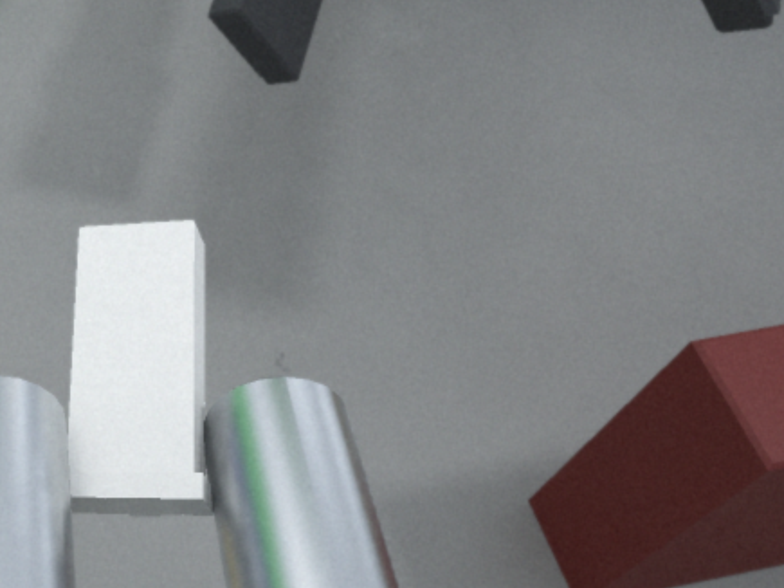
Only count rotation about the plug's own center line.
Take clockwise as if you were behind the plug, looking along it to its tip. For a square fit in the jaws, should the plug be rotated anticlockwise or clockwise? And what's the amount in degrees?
19 degrees clockwise
